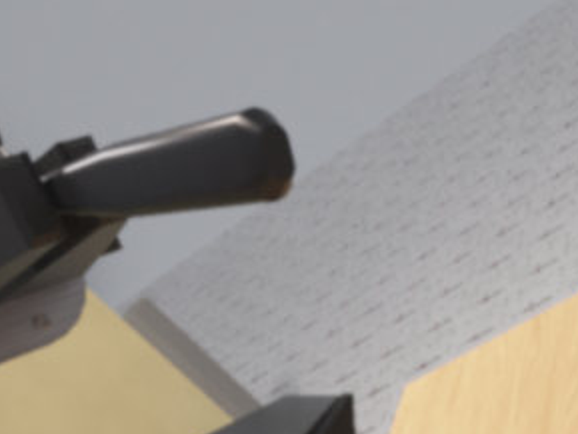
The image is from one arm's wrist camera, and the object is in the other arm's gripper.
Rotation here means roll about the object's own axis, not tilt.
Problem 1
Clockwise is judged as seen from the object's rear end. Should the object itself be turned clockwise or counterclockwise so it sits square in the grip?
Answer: clockwise
